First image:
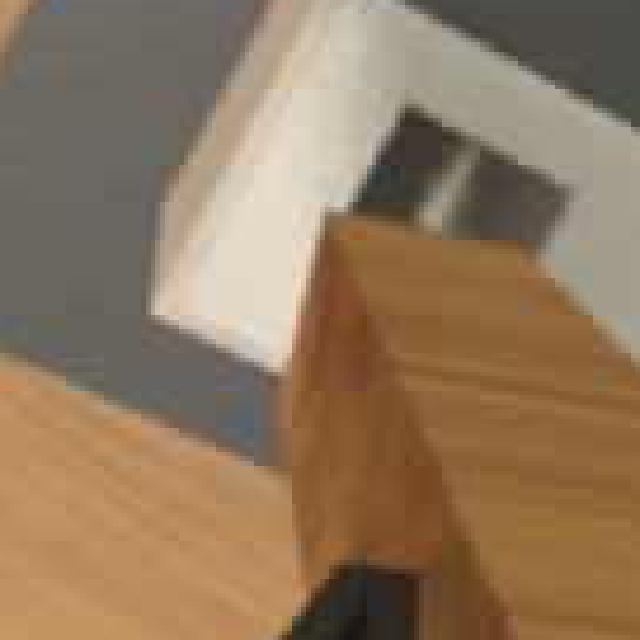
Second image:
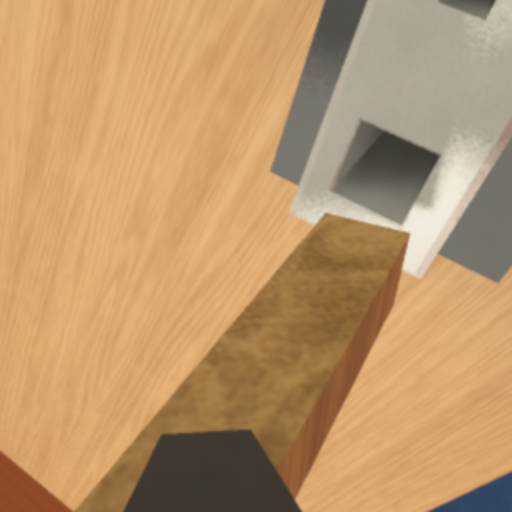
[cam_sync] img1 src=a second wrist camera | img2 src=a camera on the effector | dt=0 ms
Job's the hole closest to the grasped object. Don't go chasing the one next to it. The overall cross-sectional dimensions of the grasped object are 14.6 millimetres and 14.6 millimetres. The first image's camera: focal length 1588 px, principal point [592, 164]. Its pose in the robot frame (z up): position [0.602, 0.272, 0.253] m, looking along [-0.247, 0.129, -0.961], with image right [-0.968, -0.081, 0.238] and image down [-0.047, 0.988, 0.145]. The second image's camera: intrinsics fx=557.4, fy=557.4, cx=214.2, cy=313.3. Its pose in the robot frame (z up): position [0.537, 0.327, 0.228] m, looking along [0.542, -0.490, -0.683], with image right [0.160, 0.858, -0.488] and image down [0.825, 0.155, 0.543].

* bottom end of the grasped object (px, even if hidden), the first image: [400, 325]
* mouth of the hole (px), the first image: [445, 233]
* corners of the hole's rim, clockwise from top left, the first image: [406, 104], [572, 191], [483, 358], [313, 276]
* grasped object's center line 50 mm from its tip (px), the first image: [547, 618]
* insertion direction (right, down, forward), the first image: [-0.24, -0.14, 0.96]
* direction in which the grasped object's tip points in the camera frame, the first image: [-0.24, -0.14, 0.96]
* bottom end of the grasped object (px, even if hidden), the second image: [361, 256]
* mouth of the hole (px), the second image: [381, 175]
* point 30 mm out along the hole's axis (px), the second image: [329, 244]
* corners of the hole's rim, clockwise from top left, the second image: [360, 120], [440, 156], [401, 226], [330, 192]
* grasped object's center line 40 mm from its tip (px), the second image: [265, 404]
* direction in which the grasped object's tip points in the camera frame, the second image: [0.49, -0.54, 0.68]
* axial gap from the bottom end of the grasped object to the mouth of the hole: 0.0220 m
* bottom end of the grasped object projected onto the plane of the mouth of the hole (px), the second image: [395, 205]
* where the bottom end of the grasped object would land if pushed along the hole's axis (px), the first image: [369, 262]
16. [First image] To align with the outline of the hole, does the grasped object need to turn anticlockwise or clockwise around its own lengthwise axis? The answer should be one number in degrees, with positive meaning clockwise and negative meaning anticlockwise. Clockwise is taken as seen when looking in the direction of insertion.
15
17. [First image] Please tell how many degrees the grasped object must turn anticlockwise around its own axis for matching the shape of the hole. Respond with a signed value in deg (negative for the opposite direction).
-15
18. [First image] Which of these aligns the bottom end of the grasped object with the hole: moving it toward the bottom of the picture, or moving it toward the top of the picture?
up
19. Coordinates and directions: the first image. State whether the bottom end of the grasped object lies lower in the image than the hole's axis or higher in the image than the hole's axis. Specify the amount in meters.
lower, 0.0022 m
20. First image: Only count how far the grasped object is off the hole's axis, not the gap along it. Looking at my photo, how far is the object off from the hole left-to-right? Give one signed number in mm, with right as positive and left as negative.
-6.5 mm
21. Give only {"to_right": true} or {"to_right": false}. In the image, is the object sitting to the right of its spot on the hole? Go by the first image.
{"to_right": false}
